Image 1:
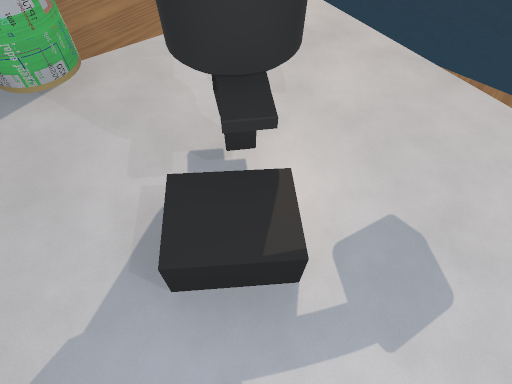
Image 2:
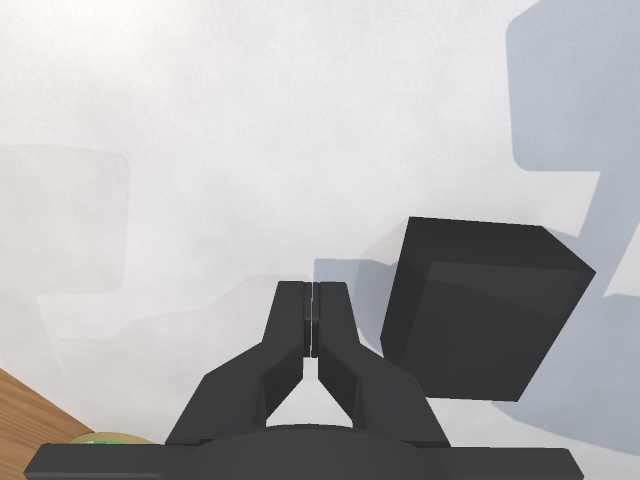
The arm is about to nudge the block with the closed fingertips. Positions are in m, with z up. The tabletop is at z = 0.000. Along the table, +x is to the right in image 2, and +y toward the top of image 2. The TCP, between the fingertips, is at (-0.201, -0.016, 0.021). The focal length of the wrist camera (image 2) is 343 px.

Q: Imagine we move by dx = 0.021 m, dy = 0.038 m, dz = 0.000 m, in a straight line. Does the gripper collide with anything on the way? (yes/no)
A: no

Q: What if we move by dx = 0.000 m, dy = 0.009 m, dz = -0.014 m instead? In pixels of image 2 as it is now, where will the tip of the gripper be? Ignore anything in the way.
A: (312, 258)

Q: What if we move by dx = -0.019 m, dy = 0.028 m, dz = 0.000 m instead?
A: (248, 231)

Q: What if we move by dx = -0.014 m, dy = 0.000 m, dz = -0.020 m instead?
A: (278, 267)
